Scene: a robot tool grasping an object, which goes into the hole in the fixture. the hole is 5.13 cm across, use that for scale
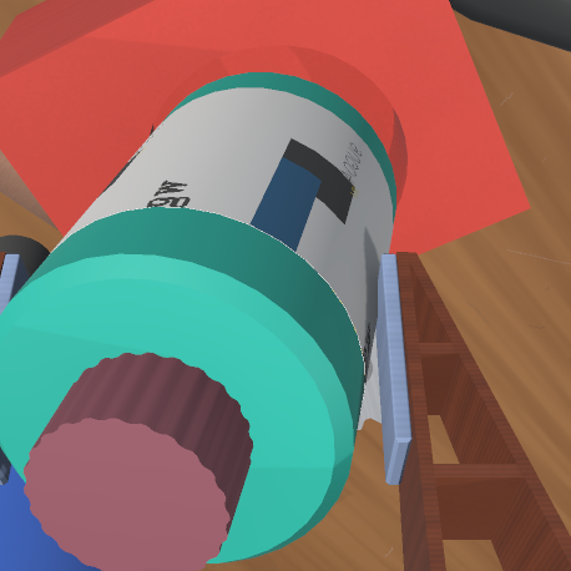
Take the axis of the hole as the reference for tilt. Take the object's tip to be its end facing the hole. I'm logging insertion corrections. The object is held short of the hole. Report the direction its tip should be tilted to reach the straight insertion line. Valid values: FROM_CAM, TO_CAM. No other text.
TO_CAM
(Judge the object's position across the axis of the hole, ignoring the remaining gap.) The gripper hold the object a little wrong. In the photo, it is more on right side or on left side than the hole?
Left side
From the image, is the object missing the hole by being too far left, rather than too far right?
Yes
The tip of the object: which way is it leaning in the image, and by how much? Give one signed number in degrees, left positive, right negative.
-12°
